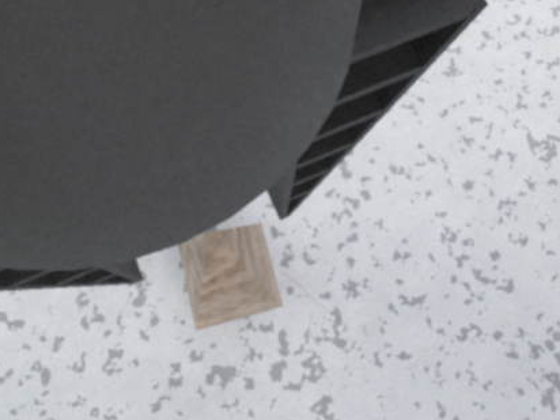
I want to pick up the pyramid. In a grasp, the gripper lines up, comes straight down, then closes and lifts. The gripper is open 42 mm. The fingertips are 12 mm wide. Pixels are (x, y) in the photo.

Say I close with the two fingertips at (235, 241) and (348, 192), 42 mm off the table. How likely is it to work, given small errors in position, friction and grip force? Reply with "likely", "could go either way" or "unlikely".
unlikely
